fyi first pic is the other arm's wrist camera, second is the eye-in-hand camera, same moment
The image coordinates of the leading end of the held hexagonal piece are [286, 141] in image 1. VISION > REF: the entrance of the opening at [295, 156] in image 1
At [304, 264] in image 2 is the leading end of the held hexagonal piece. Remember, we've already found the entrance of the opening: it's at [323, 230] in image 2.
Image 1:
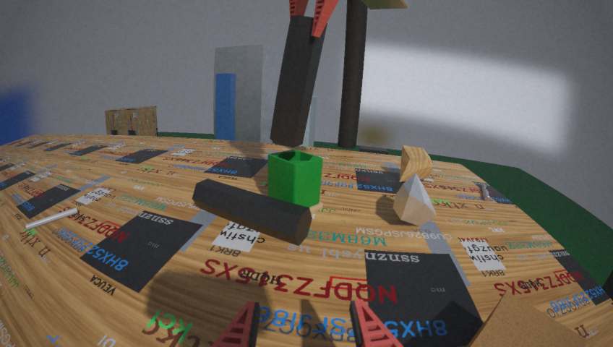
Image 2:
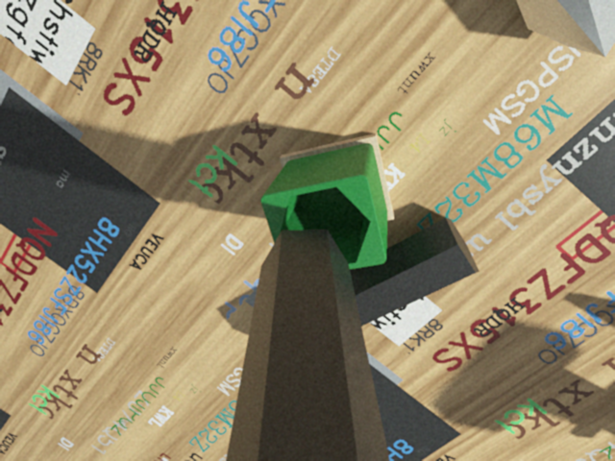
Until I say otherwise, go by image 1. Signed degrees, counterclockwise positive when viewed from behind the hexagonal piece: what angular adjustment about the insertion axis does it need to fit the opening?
+15
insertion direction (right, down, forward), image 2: [0.16, -0.40, 0.90]
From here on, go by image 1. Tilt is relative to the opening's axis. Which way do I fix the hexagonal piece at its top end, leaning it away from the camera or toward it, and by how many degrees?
Away from the camera, 8°
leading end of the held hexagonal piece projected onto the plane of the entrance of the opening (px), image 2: [311, 247]
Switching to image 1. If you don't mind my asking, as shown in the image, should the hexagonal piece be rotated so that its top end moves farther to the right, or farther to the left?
Its top end should move 7° farther to the left.
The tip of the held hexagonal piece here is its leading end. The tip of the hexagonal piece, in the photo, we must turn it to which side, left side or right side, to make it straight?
right
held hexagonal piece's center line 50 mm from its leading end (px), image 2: [306, 346]
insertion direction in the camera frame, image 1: [-0.06, 0.94, 0.33]
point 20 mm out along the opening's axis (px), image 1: [296, 135]
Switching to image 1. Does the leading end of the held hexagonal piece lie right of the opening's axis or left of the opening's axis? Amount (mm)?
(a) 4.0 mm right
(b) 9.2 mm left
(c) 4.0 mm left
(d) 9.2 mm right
b
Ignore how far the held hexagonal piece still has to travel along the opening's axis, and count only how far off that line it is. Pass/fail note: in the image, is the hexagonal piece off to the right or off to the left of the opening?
Off to the left
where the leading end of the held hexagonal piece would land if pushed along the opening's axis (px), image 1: [285, 155]
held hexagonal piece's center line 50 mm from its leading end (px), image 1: [295, 89]
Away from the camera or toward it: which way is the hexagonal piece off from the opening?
away
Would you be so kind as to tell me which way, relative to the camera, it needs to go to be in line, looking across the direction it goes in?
Toward the camera
